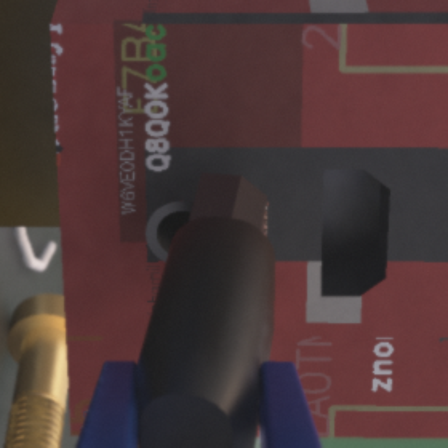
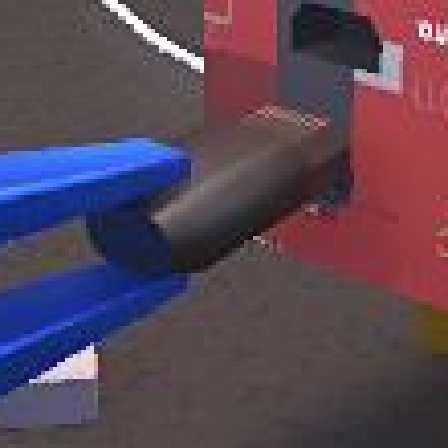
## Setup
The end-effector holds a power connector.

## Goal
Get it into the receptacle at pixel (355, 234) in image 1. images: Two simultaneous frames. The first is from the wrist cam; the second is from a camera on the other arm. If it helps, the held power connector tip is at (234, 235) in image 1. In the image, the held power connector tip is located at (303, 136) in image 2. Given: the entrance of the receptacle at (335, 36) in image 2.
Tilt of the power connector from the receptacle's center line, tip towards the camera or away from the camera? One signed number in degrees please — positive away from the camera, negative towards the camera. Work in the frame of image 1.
-5
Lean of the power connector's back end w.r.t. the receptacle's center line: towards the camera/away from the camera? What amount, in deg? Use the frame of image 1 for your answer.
5 degrees away
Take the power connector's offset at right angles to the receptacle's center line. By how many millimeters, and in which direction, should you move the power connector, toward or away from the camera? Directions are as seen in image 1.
4 mm away from the camera
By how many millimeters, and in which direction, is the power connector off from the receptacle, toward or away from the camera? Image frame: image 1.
4 mm toward the camera
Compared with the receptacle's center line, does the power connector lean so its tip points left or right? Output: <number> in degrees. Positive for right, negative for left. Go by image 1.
8
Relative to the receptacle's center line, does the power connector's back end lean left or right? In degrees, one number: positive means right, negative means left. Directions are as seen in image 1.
-8
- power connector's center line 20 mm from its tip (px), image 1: (212, 335)
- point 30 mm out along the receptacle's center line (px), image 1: (376, 367)
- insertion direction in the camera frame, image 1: [0.03, -0.37, 0.93]
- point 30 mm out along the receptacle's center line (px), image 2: (190, 74)
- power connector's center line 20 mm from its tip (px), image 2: (219, 185)
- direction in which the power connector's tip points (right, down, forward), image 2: [0.58, -0.40, 0.71]
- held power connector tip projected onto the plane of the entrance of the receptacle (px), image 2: (322, 130)
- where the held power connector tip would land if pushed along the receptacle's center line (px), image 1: (234, 218)
